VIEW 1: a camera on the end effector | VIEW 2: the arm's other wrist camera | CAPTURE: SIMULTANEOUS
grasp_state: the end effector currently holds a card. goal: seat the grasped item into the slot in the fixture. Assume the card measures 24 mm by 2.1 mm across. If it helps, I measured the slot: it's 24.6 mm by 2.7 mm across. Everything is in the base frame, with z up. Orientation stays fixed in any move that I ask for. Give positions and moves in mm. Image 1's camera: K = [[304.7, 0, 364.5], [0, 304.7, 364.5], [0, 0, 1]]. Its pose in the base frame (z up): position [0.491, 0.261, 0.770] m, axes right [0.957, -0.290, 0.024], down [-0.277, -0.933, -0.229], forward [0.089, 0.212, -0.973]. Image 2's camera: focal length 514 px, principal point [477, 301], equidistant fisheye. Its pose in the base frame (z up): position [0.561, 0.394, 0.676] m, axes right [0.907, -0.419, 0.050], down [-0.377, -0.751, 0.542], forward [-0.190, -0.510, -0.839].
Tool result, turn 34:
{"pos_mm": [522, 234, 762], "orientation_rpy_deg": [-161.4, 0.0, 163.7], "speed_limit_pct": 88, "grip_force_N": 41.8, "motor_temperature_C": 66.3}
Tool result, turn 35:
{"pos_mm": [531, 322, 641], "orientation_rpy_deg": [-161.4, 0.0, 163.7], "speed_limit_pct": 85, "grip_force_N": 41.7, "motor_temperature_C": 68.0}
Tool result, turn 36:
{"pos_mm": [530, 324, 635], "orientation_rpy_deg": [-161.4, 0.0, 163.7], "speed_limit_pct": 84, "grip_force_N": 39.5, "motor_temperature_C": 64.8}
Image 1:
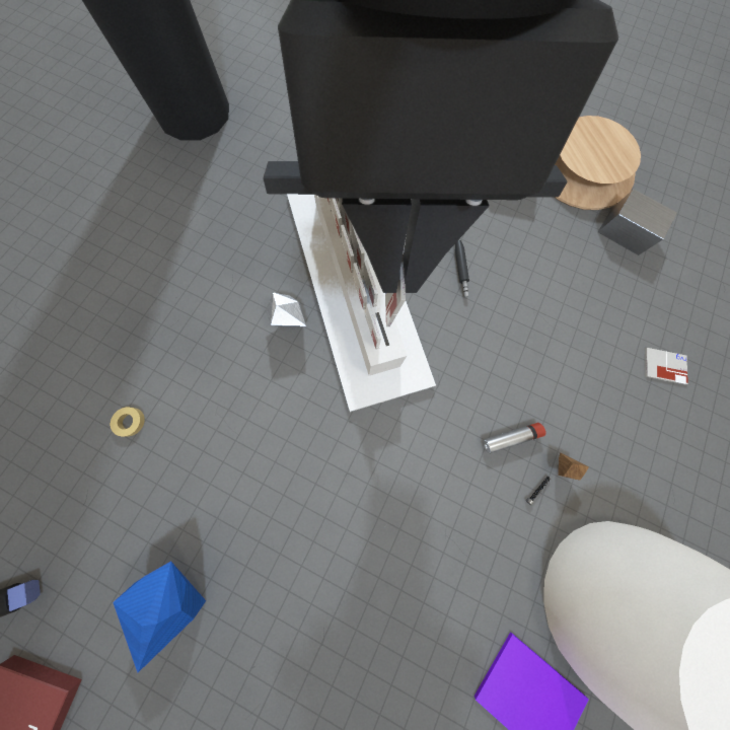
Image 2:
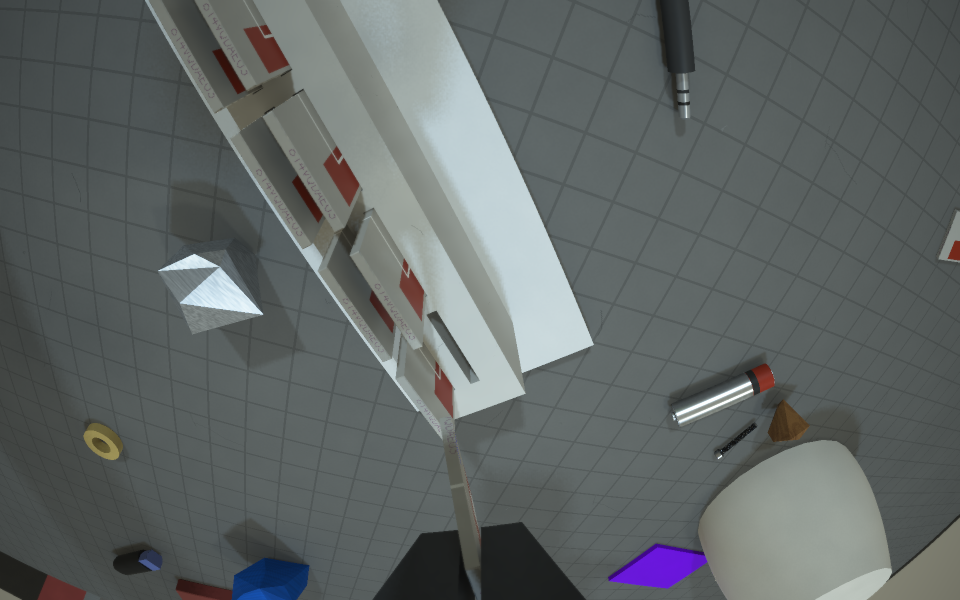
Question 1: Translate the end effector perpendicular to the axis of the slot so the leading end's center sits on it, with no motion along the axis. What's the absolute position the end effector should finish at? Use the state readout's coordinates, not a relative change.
[530, 324, 635]
